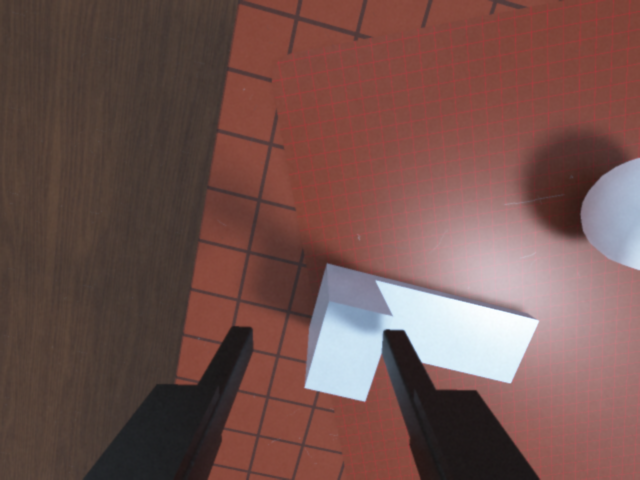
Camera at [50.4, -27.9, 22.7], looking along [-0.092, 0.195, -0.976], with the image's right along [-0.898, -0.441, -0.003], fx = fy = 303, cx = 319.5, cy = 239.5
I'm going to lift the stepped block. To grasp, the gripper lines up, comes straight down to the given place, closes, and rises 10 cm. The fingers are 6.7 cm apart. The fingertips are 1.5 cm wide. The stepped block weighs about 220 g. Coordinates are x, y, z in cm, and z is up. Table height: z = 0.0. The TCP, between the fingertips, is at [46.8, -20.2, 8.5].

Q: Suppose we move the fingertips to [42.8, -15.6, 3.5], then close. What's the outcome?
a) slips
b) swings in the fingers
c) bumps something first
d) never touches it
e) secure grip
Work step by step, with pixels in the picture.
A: Open fingertips: [294, 377] and [386, 378]
Their height above the table: 3.5 cm
Way in: clear.
Between the pads: nothing. They close 0.4 cm to the side of it.
Answer: d

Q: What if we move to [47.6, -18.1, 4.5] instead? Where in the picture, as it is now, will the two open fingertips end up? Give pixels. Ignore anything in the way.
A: [242, 327] and [344, 329]

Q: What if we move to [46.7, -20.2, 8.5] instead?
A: [255, 340] and [384, 343]

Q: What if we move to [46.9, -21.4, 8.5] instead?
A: [261, 319] and [391, 322]

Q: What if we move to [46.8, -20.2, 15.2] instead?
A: [204, 458] and [425, 462]

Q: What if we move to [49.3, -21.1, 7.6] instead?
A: [221, 298] and [346, 300]

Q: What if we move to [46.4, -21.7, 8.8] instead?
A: [271, 322] and [404, 325]
